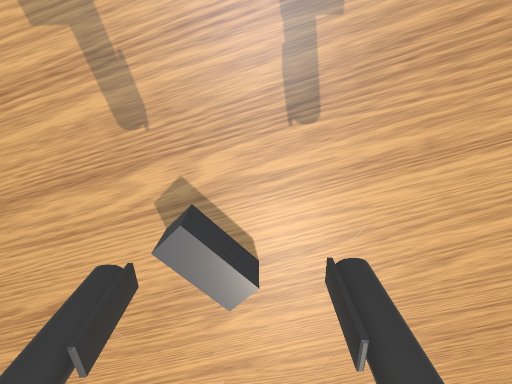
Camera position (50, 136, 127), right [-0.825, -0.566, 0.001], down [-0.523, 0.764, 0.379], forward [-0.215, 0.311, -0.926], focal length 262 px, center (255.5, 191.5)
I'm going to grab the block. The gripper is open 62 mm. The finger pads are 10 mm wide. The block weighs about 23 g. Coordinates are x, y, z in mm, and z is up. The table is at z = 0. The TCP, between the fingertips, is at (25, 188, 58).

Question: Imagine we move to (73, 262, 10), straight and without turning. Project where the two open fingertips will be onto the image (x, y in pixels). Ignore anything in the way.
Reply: (34, 265) and (147, 262)

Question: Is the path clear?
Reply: No
